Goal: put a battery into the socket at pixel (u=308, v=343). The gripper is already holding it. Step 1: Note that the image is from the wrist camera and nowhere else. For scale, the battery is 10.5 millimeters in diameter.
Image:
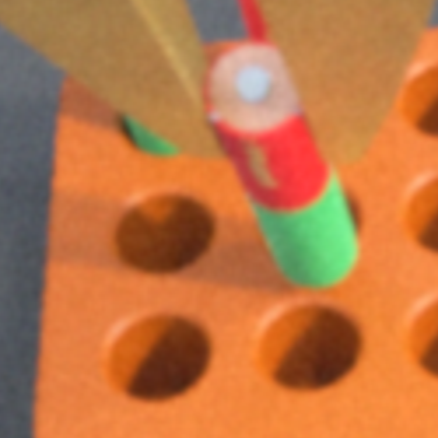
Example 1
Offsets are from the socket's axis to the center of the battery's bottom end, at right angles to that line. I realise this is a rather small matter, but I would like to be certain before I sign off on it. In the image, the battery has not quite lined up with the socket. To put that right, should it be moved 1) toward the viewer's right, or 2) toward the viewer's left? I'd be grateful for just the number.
2

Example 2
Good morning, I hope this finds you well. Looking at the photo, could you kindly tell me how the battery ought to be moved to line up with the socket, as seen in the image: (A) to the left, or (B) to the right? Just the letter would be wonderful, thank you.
A

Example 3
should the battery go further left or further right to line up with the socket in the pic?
further left

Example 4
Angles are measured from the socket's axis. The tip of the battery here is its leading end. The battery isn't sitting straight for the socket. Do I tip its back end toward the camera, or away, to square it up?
Away

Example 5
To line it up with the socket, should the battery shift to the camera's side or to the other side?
the camera's side

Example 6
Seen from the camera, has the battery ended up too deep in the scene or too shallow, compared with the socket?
Too deep

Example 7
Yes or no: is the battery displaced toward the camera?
No
